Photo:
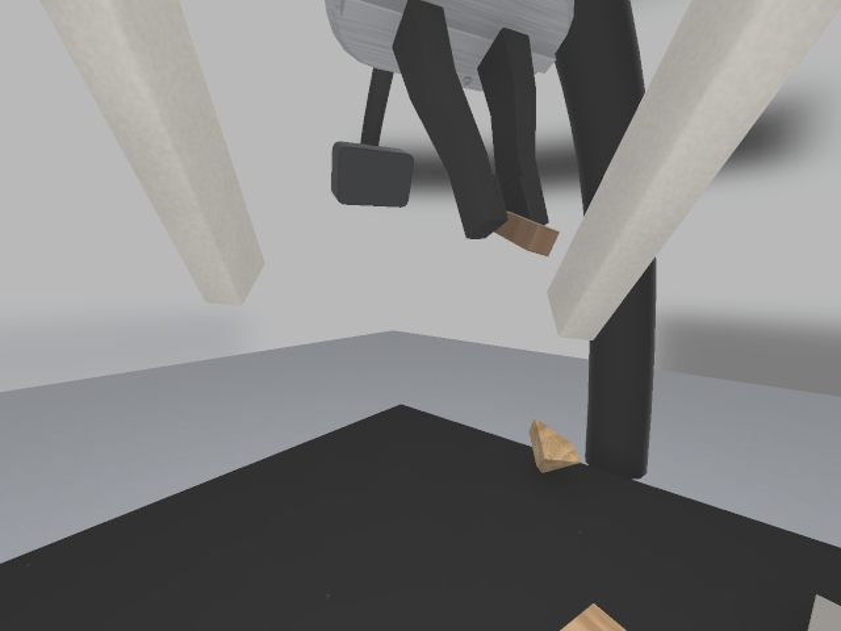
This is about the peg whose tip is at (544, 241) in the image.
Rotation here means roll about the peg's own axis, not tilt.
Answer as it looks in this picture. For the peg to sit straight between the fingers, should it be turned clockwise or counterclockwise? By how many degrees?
counterclockwise, 11°
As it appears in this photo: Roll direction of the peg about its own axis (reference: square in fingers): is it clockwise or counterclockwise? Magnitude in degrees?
clockwise, 11°
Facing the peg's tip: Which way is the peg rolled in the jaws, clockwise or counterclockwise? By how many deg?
clockwise, 11°
